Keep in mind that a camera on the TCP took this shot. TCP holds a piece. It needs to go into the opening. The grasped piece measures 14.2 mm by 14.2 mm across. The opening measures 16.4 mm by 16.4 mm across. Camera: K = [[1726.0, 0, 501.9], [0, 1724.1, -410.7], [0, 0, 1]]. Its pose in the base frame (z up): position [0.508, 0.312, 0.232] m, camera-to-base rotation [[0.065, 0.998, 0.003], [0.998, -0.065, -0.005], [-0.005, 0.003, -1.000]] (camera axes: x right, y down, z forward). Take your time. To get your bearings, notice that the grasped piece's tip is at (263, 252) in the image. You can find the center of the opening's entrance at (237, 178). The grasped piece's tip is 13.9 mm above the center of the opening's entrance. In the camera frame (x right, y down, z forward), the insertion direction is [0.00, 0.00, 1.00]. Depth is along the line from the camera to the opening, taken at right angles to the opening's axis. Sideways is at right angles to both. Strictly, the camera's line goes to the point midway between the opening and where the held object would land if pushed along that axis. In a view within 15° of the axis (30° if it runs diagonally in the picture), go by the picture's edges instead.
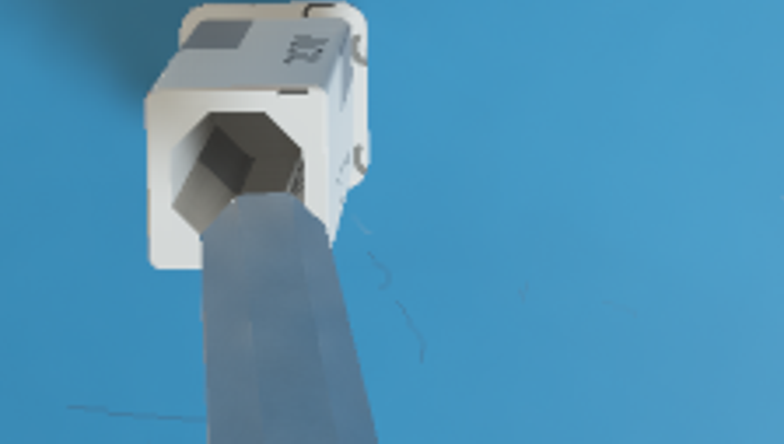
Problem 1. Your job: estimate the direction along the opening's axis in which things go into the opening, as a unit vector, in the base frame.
[0.00, 0.00, -1.00]
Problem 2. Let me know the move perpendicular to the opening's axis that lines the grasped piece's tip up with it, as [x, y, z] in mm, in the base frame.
[-4.1, -4.9, 0.0]
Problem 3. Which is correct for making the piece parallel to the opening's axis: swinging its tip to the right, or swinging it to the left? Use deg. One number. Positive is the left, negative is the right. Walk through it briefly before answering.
Tip at (263, 252)
30 mm back along its center line: (279, 369)
If it were straight, that would be at (219, 372)
The difference has a component of 55.0 px to the right
At about 10.25 px/mm, that's 55.0 / 10.25 = 5.4 mm
Its rear end leans asin(5.4 / 30) = 10° that way, so its tip points to the left
So: -10
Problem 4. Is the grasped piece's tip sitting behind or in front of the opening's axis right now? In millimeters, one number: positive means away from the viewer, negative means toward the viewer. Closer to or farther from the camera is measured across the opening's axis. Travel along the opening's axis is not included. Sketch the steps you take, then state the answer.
Tip at (263, 252), opening at (237, 178)
Gap along the axis ≈ 13.9 mm
Pushed straight in, it lands at (279, 209)
Its miss has a component of 12.2 px away from the viewer
Scale that way ≈ 8.12 px/mm
Offset = 12.2 / 8.12 = 1.5 mm
So: 1.5
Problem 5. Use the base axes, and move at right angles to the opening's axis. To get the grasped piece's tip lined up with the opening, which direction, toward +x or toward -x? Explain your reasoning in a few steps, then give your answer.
Move to the right ≈ -6.2 mm, along [0.44, 0.90, 0.00]
Move away from the viewer ≈ -1.5 mm, along [0.90, -0.44, 0.00]
x: -6.2 × 0.44 + -1.5 × 0.9 = -4.1 mm
So: -x
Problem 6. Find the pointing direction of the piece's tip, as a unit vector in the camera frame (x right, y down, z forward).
[-0.19, 0.00, 0.98]
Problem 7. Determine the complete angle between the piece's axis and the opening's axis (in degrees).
11
